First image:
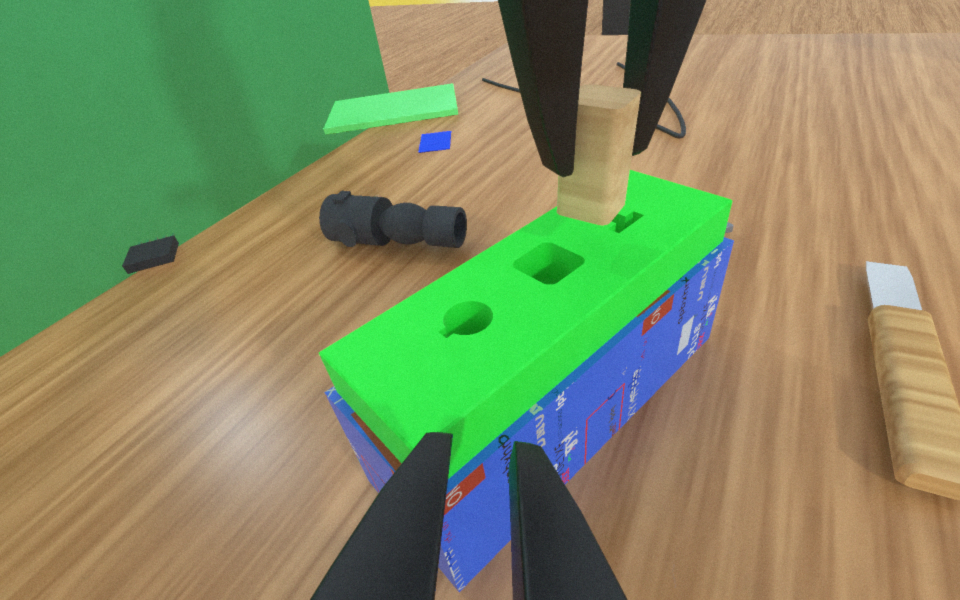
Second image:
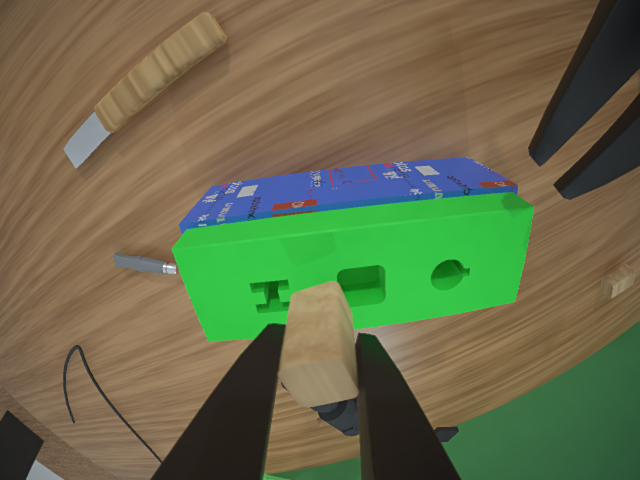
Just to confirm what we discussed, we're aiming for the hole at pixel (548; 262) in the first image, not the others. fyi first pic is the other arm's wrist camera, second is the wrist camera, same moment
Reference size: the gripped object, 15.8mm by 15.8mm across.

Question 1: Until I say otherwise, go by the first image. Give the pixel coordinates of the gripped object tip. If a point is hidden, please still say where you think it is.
(590, 207)
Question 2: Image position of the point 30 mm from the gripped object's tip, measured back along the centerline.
(601, 100)
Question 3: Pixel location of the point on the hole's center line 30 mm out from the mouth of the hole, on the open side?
(545, 168)
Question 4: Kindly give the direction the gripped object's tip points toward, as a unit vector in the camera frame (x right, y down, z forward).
[0.06, 0.77, 0.64]
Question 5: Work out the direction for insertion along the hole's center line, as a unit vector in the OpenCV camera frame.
[0.12, 0.76, 0.64]
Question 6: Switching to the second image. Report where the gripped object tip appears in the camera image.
(321, 306)
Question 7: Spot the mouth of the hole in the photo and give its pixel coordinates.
(362, 287)
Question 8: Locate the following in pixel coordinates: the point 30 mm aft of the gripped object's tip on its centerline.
(319, 381)
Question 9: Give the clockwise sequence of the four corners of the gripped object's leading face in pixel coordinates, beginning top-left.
(288, 294), (337, 278), (354, 318), (308, 331)
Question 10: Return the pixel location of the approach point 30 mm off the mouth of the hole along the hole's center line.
(375, 349)
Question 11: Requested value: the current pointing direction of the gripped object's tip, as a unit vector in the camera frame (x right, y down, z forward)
[0.03, -0.43, 0.90]
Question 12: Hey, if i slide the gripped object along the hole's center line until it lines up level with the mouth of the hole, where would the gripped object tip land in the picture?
(320, 282)
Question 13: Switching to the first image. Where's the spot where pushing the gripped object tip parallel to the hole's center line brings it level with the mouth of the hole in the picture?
(589, 246)
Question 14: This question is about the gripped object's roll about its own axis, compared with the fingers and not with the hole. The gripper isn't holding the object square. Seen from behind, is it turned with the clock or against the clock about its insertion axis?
It's turned against the clock.
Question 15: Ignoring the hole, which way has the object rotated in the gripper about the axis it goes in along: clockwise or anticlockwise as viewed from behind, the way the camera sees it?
anticlockwise
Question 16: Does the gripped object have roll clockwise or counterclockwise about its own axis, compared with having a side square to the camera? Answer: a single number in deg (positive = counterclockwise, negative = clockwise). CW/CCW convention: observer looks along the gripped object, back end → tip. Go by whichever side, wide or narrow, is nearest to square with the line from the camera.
-21
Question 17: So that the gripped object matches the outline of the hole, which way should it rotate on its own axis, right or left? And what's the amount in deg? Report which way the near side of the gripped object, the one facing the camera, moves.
Left, 15°
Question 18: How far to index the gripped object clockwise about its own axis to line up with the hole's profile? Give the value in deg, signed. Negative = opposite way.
15
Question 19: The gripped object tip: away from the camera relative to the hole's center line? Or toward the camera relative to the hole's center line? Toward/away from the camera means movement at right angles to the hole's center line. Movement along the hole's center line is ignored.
Away
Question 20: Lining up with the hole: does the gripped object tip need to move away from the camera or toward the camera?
Toward
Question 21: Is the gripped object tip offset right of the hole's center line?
Yes
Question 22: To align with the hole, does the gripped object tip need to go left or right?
Left
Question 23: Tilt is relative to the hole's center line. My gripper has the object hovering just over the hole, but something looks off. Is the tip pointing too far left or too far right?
Too far left.
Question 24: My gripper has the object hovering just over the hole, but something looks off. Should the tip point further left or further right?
Further right.
